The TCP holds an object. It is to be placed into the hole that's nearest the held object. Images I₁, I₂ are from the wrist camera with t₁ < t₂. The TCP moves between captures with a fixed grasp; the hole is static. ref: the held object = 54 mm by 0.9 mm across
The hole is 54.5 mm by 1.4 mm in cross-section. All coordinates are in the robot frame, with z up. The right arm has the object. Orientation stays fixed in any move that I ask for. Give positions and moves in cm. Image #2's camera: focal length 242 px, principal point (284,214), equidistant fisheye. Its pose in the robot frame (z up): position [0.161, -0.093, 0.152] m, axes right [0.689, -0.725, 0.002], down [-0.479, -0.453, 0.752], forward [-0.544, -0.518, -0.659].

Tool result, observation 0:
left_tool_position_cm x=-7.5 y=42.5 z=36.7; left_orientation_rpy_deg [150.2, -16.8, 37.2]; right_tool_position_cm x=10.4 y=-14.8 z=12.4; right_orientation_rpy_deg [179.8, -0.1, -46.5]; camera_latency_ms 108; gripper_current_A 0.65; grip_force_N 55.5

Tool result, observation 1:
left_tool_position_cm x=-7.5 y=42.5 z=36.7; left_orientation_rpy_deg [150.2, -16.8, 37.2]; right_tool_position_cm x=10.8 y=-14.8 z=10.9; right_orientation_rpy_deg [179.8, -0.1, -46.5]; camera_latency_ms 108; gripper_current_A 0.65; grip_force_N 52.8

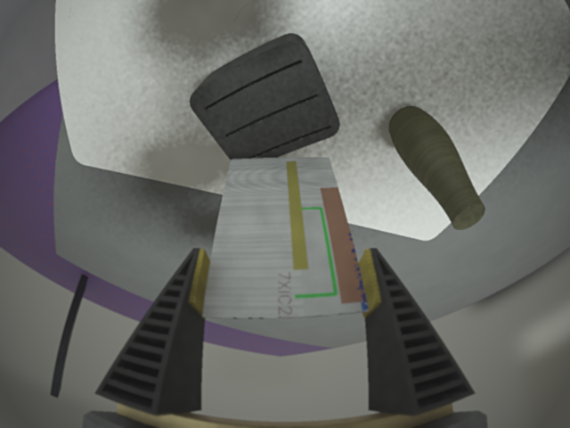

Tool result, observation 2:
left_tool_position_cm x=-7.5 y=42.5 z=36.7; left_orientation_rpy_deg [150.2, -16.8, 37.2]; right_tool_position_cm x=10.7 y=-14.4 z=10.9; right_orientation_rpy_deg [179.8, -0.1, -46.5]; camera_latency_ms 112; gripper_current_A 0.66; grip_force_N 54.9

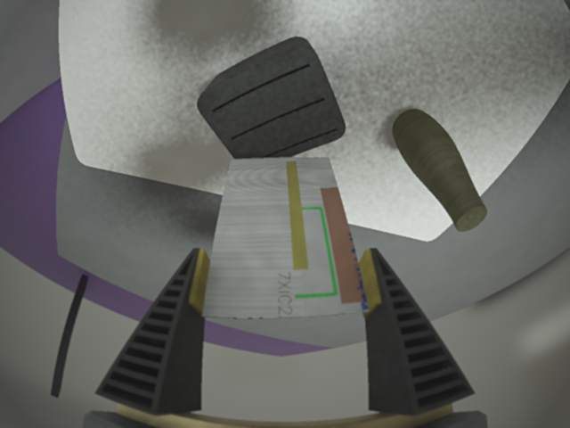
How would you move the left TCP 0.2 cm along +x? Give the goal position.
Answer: x=-7.3 y=42.5 z=36.7

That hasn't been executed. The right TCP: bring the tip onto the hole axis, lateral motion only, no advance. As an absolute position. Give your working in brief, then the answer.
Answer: Now at x=10.7 y=-14.4 z=10.9
Move by x=0.6 y=-0.3 z=0.0
x: 10.7 + 0.6 = 11.3
y: -14.4 - 0.3 = -14.7
z: 10.9 + 0.0 = 10.9
=> x=11.3 y=-14.7 z=10.9

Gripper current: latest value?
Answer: 0.66 A
